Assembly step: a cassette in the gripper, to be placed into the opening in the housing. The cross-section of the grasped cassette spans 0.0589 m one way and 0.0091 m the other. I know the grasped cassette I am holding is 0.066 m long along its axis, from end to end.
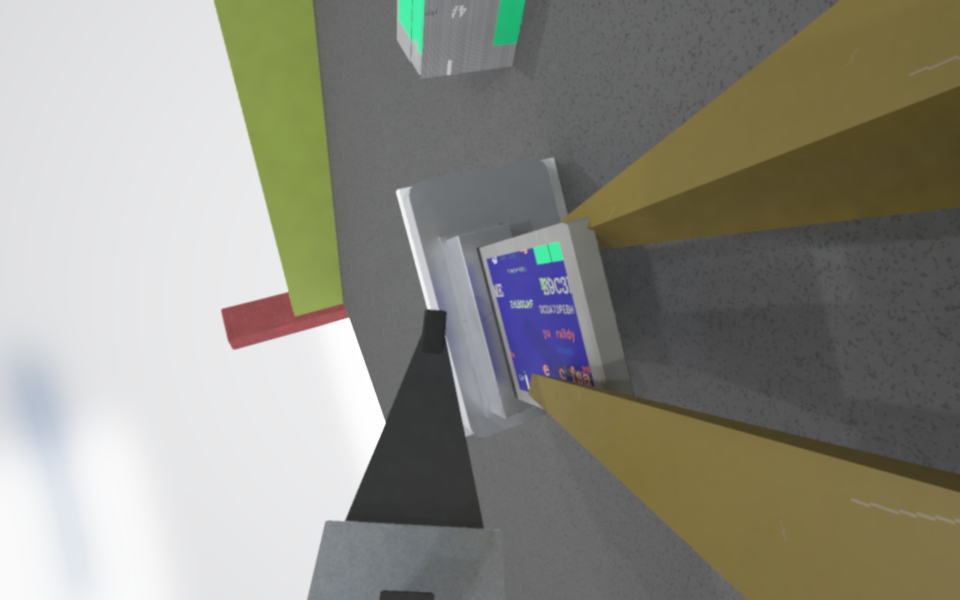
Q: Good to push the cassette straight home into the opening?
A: Yes. It's lined up and straight, so slide it straight in.
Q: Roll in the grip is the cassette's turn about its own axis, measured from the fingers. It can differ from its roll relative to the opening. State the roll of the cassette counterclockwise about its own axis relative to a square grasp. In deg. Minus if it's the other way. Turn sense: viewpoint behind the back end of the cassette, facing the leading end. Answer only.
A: 27.5
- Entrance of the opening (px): (507, 320)
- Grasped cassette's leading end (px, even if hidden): (508, 321)
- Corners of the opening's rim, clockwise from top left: (476, 247), (499, 242), (537, 390), (515, 398)
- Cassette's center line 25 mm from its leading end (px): (537, 322)
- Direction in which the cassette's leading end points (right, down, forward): [-0.34, 0.01, 0.94]
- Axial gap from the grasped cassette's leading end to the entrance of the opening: 2.4 mm
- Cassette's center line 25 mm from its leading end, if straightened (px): (537, 322)
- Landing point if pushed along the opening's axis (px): (506, 320)
